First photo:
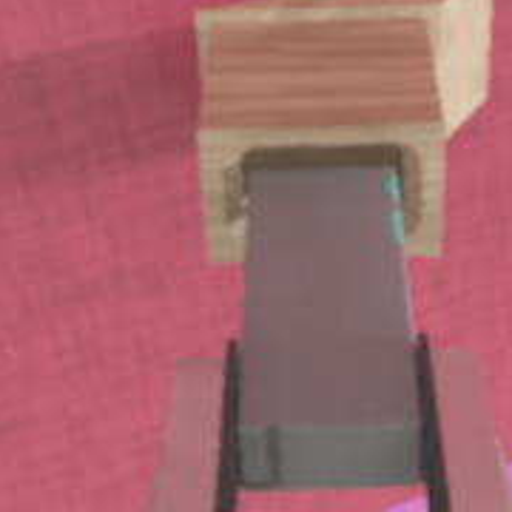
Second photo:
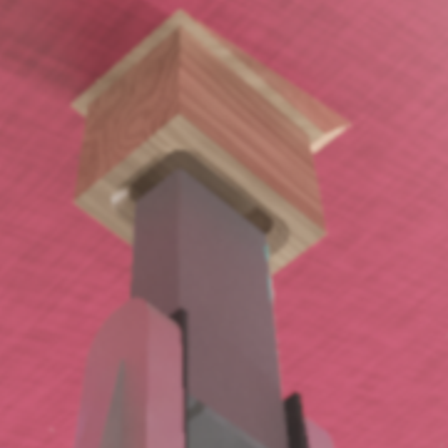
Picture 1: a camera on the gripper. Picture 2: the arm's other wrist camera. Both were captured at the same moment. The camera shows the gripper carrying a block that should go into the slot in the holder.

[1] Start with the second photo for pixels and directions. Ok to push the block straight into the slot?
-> Yes. It's lined up and straight, so slide it straight in.
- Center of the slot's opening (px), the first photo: (323, 194)
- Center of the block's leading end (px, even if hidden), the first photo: (323, 195)
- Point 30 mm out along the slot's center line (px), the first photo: (329, 413)
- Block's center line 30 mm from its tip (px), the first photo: (329, 414)
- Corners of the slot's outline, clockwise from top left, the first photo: (237, 159), (406, 154), (405, 228), (243, 233)
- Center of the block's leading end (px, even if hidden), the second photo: (201, 219)
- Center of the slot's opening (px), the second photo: (201, 218)
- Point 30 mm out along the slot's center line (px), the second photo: (205, 409)
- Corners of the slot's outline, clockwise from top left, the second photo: (119, 201), (179, 153), (281, 234), (221, 278)
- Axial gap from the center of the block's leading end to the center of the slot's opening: 0.2 mm
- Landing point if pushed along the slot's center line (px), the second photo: (201, 218)
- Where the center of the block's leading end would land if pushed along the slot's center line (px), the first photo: (323, 194)
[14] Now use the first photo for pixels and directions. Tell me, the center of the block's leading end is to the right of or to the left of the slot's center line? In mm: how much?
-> 0.0 mm
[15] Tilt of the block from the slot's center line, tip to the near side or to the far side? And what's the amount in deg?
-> 0.0 deg
